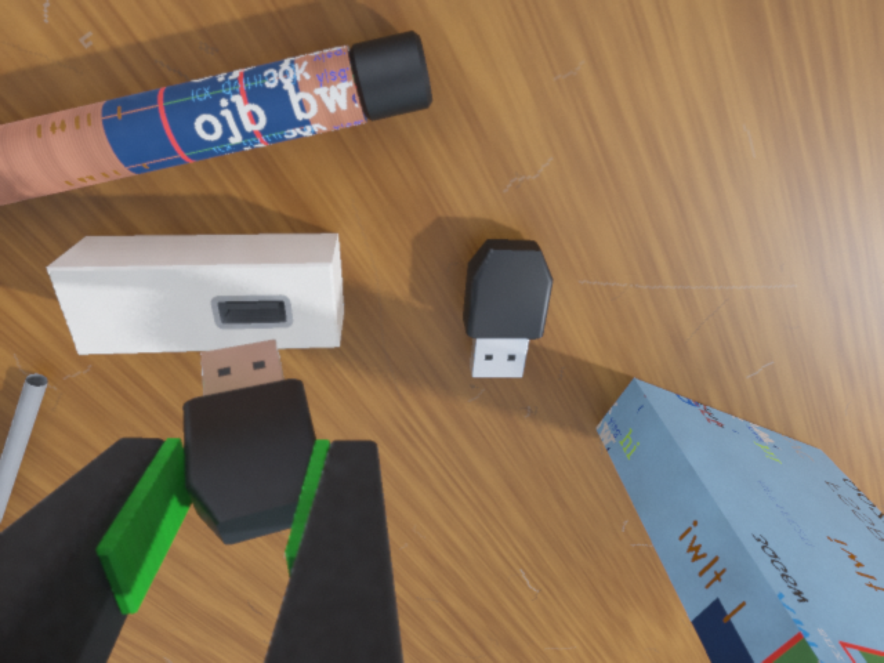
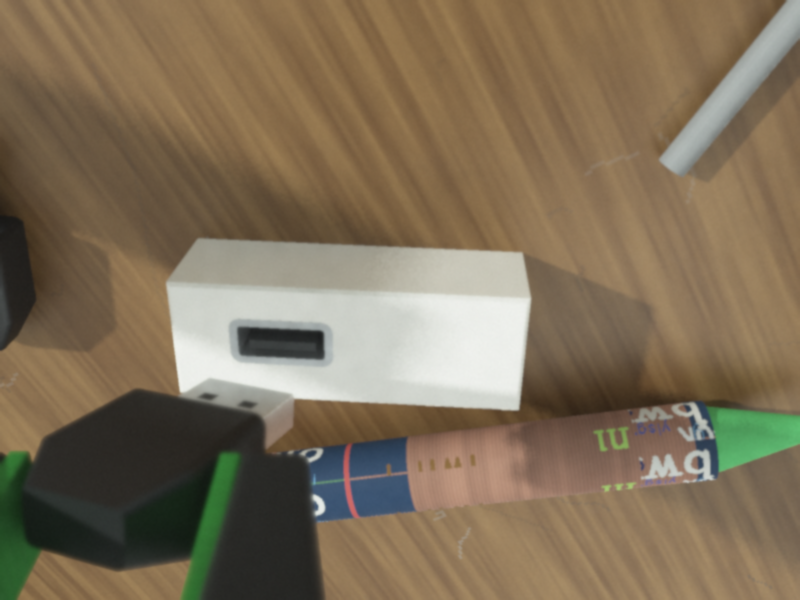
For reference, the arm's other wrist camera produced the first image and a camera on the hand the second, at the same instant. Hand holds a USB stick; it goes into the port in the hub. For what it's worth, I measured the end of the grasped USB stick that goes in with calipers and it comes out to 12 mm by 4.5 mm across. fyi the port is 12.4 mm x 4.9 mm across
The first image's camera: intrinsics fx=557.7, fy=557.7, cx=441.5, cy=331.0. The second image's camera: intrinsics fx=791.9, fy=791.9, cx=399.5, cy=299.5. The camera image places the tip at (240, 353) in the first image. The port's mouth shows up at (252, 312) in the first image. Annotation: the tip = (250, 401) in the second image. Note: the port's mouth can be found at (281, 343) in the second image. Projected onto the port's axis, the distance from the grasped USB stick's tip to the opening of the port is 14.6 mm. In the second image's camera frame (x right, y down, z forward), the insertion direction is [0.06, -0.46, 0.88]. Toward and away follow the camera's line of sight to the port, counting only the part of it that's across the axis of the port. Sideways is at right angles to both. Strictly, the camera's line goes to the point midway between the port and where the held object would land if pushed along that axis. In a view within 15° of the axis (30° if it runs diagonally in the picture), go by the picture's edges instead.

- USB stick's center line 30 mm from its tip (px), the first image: (262, 509)
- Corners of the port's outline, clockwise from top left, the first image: (216, 301), (284, 300), (287, 322), (221, 324)
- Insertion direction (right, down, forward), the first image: [-0.09, -0.51, 0.86]
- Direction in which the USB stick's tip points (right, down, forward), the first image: [-0.34, -0.66, 0.67]
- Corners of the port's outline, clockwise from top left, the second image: (236, 325), (324, 330), (325, 360), (239, 355)
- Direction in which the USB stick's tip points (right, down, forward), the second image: [0.32, -0.23, 0.92]
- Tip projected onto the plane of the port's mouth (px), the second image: (274, 342)
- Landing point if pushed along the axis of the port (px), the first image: (257, 312)

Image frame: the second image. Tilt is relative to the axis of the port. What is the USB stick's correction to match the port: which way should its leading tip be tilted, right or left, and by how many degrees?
Left, 18.8 degrees

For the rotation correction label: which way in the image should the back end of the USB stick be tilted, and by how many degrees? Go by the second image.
Right, 18.8°

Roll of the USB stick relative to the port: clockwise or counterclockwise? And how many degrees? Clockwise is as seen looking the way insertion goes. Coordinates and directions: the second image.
Clockwise, 0.3°

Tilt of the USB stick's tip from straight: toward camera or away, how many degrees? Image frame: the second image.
Away, 6.6°

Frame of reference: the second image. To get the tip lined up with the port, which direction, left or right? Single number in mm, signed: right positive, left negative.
0.9

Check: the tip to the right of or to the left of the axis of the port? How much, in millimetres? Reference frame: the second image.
Left, 0.9 mm

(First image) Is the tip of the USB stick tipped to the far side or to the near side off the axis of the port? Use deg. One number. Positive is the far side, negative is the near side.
-4.5
